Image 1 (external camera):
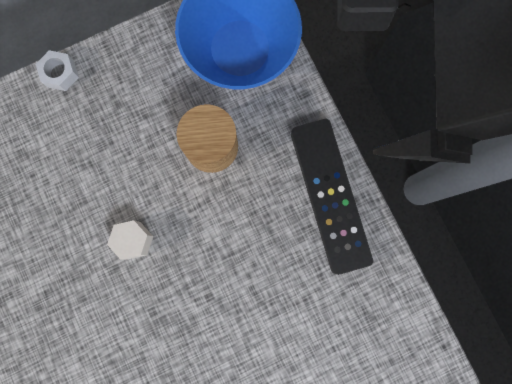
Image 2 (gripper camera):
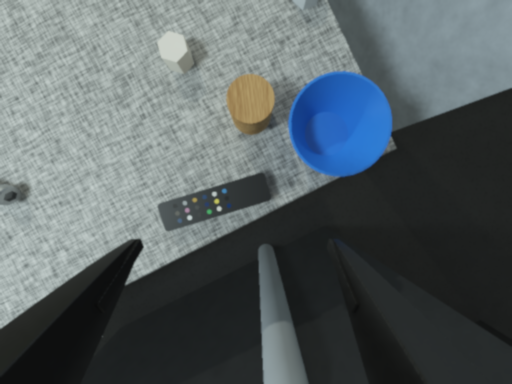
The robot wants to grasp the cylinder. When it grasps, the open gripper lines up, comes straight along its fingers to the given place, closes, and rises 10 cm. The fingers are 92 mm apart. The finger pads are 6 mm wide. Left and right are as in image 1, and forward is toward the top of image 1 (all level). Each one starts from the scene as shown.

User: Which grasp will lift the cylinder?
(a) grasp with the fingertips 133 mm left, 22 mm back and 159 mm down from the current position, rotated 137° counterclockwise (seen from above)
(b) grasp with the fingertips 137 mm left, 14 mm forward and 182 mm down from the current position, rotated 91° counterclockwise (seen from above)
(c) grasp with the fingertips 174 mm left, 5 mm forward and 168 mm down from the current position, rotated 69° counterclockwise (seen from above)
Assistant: (b)

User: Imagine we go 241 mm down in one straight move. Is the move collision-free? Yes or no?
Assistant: No

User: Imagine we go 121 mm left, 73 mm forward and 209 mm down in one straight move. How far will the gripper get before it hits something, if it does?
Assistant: About 216 mm
